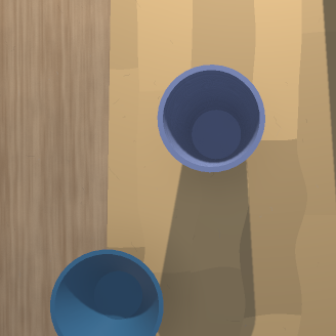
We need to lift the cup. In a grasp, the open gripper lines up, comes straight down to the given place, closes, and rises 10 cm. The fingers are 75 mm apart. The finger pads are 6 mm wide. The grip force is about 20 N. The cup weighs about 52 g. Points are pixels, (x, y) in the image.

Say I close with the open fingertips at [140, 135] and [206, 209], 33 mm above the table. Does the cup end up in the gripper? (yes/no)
no
